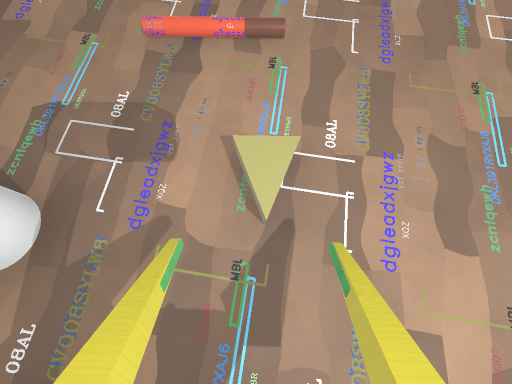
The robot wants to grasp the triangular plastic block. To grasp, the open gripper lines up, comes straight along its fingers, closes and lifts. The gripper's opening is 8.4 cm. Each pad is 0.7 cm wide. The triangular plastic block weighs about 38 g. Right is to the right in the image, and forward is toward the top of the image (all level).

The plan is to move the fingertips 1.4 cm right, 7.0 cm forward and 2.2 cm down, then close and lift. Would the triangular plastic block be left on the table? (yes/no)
no

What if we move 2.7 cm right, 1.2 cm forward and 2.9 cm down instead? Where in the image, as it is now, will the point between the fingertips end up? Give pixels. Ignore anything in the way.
(292, 226)

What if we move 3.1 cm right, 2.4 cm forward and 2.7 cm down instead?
(297, 210)
